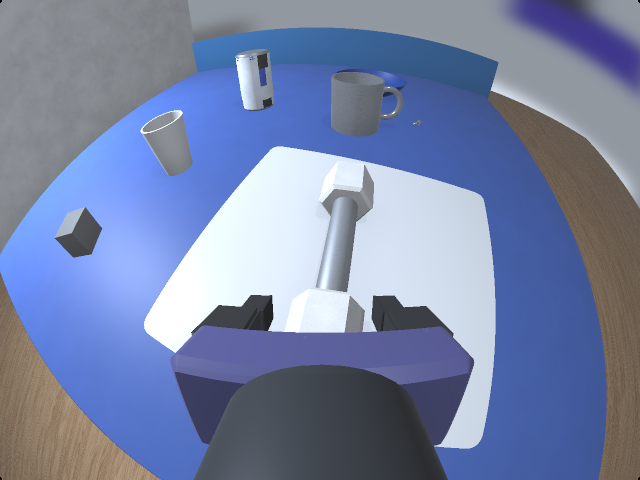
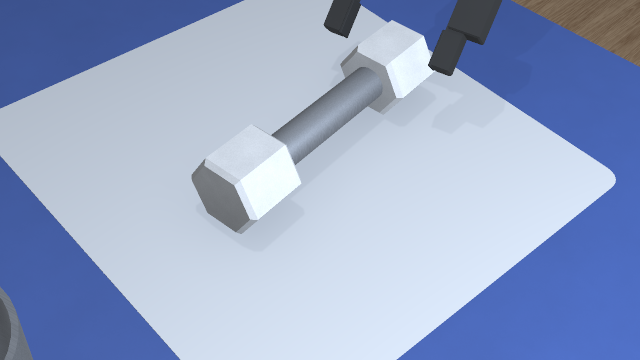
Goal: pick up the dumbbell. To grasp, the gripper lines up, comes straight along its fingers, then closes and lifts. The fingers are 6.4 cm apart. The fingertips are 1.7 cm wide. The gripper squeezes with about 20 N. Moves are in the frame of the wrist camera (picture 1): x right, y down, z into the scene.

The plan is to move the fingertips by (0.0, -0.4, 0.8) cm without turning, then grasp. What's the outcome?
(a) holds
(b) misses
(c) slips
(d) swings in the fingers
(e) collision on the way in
c
